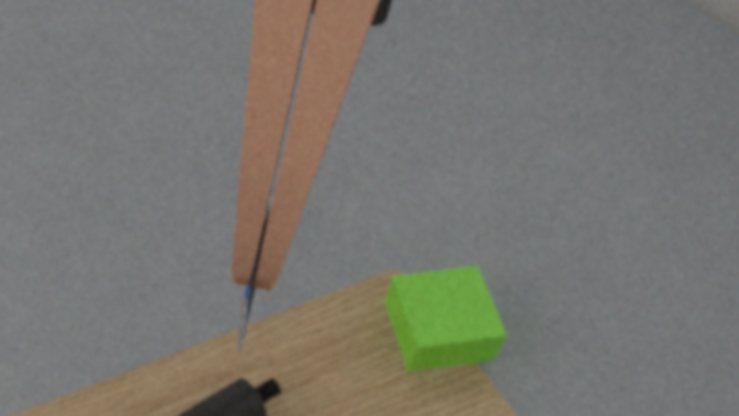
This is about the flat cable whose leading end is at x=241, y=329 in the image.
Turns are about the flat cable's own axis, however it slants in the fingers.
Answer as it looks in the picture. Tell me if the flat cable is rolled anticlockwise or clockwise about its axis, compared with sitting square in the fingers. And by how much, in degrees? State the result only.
5° anticlockwise

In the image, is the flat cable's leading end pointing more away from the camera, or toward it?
toward
